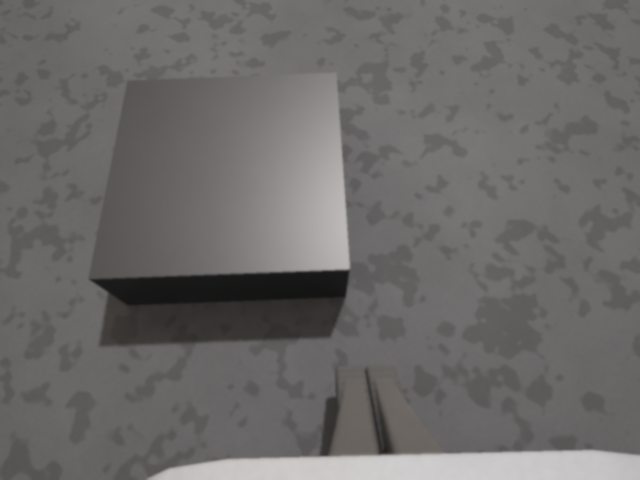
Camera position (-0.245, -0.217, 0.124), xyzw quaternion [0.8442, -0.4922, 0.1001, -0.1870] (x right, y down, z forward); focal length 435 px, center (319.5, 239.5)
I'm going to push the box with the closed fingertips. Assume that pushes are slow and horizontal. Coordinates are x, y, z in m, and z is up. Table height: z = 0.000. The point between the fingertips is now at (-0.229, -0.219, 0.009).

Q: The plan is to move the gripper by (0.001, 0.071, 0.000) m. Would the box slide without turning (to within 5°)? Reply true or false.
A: false

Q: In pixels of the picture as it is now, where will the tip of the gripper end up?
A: (146, 254)

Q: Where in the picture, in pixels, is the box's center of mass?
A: (234, 186)
